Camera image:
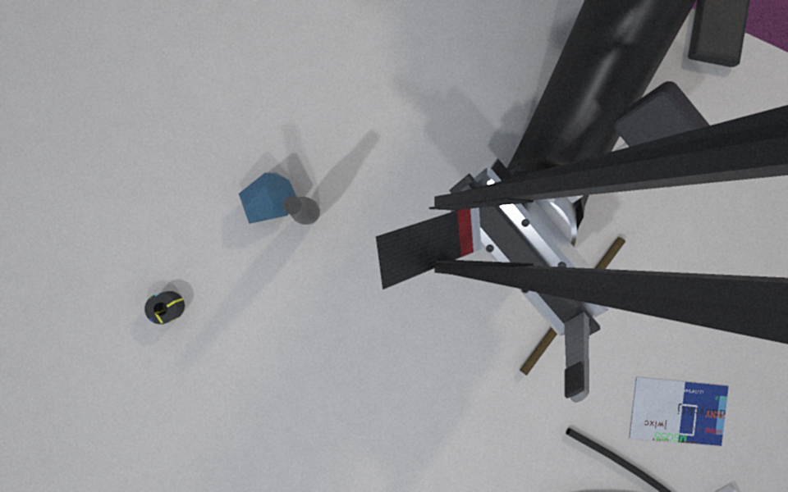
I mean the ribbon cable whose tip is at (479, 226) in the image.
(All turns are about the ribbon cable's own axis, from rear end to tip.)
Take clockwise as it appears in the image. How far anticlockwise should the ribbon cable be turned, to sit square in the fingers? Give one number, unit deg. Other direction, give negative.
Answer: 8

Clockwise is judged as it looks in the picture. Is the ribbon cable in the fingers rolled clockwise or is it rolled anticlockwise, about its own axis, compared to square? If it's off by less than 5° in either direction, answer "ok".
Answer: Clockwise
